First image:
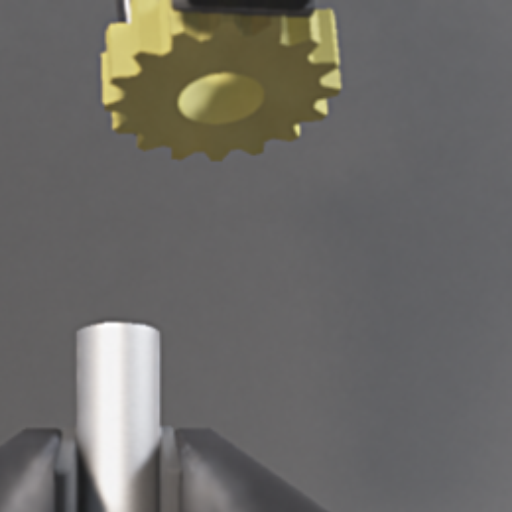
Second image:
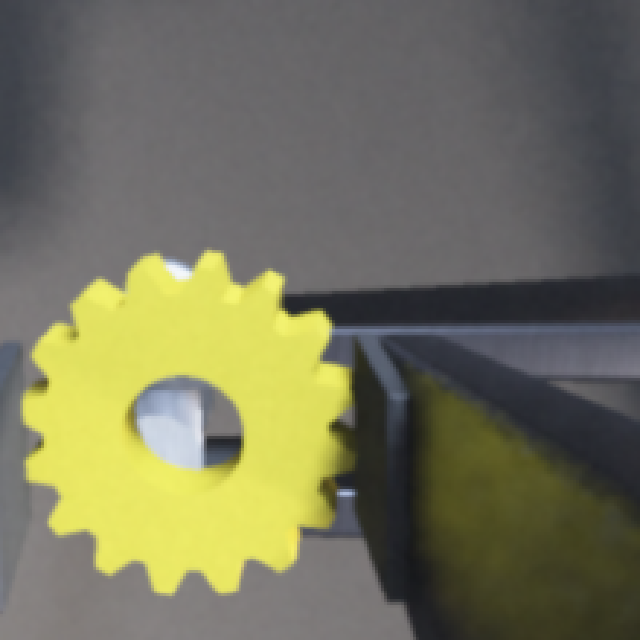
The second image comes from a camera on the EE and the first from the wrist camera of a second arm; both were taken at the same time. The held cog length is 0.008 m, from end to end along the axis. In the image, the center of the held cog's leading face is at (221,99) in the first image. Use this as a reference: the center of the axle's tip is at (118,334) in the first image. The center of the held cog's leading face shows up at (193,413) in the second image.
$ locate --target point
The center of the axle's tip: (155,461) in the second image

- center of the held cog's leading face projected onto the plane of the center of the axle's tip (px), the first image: (224,328)
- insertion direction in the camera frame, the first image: [0.00, 0.99, -0.10]
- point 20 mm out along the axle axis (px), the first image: (118,189)
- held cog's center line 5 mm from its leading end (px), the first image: (219,66)
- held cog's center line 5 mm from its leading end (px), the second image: (187,427)
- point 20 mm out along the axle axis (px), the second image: (153,512)
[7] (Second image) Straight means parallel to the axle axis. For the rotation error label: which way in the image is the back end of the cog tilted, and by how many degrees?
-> Left, 7.8°
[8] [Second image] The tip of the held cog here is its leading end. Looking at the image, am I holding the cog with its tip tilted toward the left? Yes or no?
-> No
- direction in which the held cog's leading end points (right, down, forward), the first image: [0.04, 0.97, -0.24]
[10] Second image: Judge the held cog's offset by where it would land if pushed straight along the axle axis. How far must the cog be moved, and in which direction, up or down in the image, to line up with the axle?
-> 13.5 mm down
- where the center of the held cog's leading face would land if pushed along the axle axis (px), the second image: (191,348)
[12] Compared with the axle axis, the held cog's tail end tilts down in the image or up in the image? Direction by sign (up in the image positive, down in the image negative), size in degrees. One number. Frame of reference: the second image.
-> -1.8
